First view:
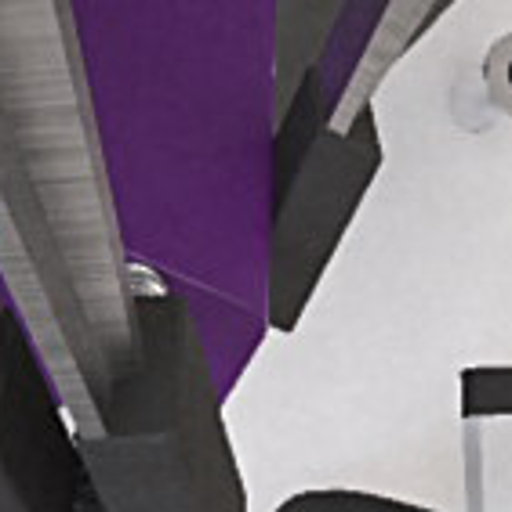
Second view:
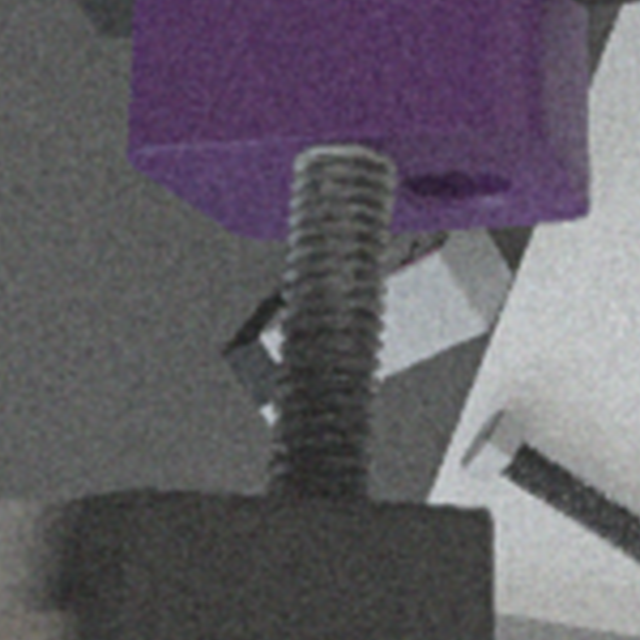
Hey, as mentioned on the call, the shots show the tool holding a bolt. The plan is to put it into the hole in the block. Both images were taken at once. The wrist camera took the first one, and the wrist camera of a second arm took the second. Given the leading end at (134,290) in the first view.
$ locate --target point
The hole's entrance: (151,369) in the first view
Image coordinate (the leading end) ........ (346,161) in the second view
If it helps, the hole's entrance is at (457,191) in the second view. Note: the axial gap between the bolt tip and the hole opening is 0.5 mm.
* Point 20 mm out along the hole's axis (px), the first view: (142,493)
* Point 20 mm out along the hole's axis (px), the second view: (458,420)
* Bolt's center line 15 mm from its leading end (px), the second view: (331,343)
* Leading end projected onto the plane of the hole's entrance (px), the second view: (346,156)
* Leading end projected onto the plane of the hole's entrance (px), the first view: (135,288)
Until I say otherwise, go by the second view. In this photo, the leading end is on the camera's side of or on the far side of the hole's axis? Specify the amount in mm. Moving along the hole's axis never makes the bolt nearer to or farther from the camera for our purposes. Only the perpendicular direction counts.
9 mm to the camera's side
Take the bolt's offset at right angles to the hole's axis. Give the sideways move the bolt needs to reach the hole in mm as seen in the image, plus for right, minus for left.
+9 mm
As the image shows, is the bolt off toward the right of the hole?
No
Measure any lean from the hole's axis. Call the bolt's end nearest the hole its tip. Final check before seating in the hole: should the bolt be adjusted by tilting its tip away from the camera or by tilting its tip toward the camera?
It should be adjusted by tilting its tip 4° toward the camera.
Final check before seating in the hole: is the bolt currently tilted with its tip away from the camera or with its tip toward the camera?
It is tilted with its tip 4° away from the camera.
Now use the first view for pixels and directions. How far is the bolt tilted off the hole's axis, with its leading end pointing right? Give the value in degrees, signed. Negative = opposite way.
0
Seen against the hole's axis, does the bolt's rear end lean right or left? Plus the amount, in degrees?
0°
